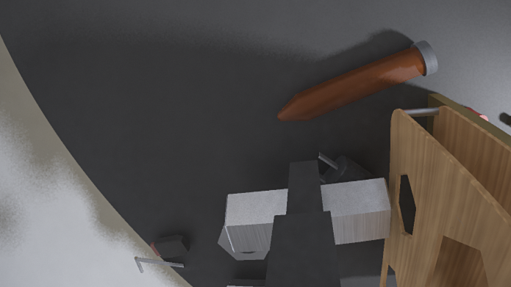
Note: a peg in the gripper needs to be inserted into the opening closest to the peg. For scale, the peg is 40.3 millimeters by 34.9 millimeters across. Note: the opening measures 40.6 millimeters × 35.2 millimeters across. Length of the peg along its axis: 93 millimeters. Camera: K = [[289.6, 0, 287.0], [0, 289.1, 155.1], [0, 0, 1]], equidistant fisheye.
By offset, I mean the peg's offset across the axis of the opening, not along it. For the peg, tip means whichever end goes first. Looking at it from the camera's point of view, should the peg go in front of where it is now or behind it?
front
